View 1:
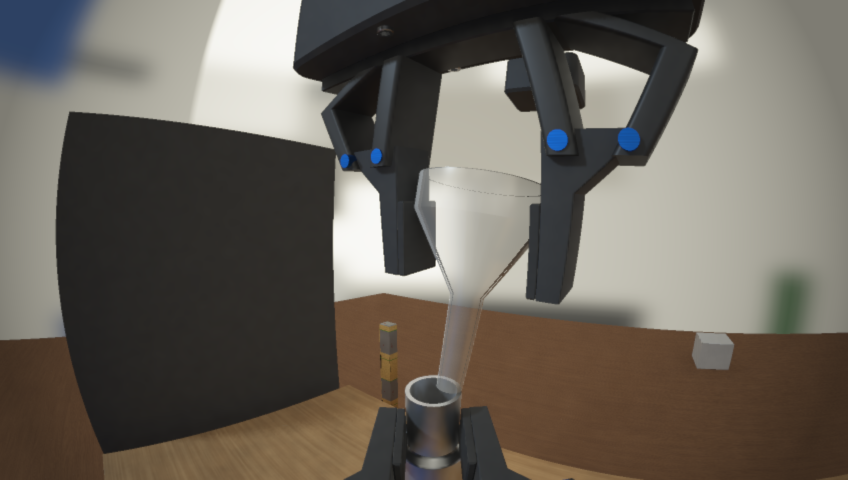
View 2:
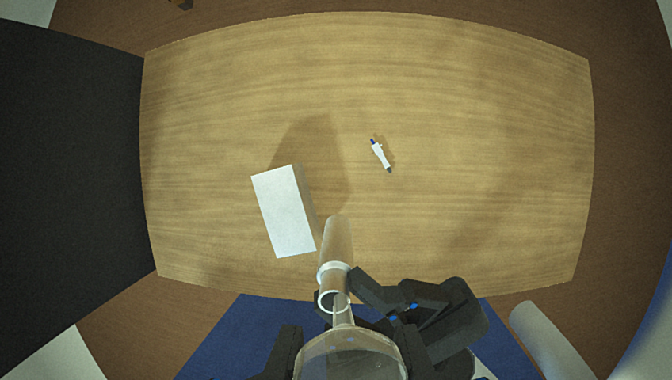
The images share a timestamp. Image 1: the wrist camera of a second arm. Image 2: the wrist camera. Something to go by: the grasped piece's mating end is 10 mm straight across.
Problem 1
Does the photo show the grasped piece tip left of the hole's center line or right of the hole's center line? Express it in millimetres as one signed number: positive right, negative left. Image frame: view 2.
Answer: 3.8
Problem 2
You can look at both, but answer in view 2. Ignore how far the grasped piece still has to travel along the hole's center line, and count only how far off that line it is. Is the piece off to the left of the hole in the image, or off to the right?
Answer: It's off to the right.
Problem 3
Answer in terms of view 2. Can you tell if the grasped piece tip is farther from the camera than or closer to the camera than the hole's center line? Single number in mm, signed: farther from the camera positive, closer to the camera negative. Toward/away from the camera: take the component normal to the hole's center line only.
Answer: -3.2
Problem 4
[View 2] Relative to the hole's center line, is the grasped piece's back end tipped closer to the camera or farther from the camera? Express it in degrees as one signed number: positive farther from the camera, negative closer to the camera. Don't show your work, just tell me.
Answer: -10.1
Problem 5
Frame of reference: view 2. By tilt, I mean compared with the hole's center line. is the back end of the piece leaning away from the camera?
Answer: no
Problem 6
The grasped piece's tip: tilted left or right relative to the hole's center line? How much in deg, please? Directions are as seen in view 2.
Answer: Left, 3.3°
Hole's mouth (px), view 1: (433, 390)
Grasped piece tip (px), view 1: (449, 387)
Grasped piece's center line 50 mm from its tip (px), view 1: (478, 227)
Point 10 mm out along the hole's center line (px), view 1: (433, 363)
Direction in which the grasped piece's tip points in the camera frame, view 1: [-0.15, 0.99, 0.03]
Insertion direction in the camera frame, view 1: [0.00, 0.99, 0.13]
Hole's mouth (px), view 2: (333, 302)
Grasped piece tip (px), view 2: (341, 299)
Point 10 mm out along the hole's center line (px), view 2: (333, 314)
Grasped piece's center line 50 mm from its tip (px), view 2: (347, 363)
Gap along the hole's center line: 0.9 mm
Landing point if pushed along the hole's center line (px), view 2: (341, 298)
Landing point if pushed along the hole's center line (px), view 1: (449, 389)
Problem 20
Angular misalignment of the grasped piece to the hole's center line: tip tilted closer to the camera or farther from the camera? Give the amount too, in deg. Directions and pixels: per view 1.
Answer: Closer, 6.3°
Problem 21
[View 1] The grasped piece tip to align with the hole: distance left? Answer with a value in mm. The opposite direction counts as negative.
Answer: 4.9
